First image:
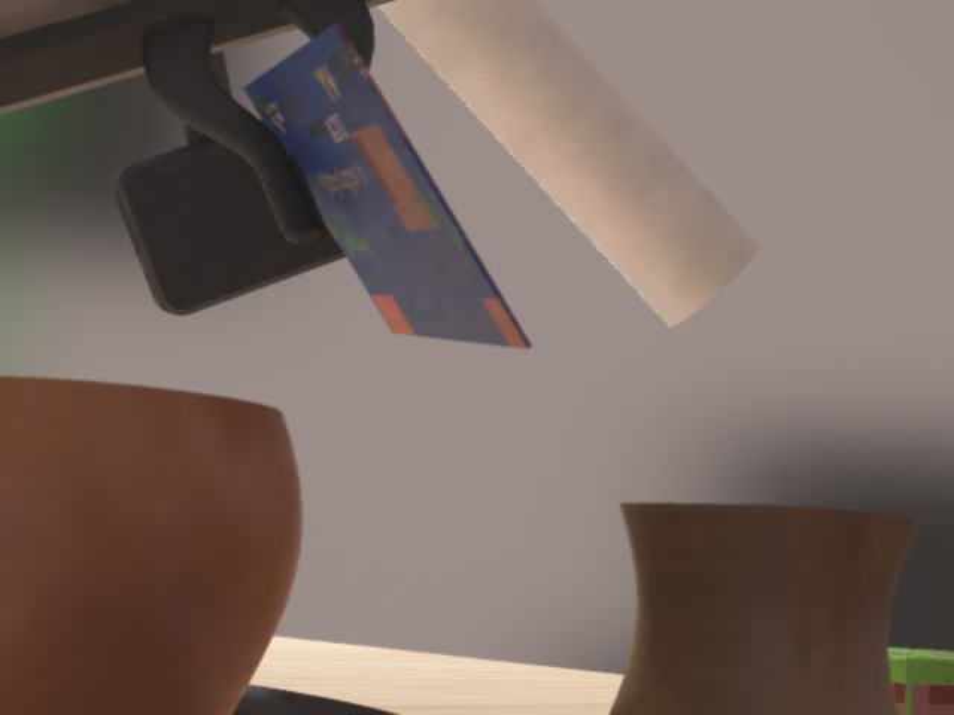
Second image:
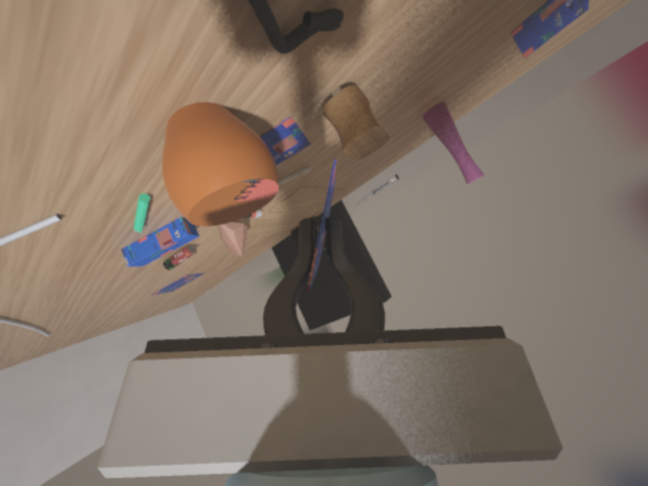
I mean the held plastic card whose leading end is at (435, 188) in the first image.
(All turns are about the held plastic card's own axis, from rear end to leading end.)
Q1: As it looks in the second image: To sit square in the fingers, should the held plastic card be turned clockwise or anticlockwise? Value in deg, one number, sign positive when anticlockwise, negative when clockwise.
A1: 14

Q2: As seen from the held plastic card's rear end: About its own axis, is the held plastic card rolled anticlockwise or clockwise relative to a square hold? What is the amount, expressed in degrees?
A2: 14 degrees clockwise

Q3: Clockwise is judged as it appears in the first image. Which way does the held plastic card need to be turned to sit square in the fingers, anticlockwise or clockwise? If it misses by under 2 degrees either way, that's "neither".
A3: clockwise

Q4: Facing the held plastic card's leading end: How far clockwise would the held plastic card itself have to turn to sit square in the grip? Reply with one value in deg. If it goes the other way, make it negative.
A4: 14

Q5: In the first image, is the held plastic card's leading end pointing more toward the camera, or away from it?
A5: toward
